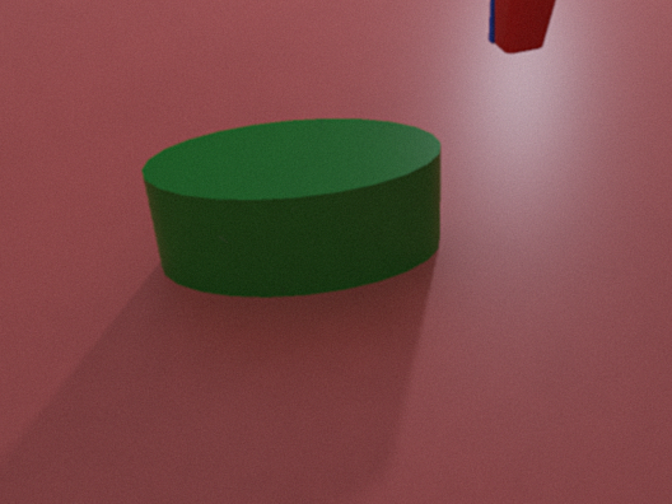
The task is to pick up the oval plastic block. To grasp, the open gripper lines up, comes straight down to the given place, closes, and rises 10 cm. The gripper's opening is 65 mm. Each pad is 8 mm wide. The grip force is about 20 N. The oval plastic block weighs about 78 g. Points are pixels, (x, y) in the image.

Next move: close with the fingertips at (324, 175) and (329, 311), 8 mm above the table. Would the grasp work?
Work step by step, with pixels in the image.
Way in: clear.
The fingers overlap it by 25 mm from their tips.
Width at the pads: 40 mm
Once gripped, the pads press on it head-on.
Weight: about 78 g
Center of mass: (297, 205), 8 mm horizontally from the middle of where it's gripped
The pads can hold that.
Answer: Yes.
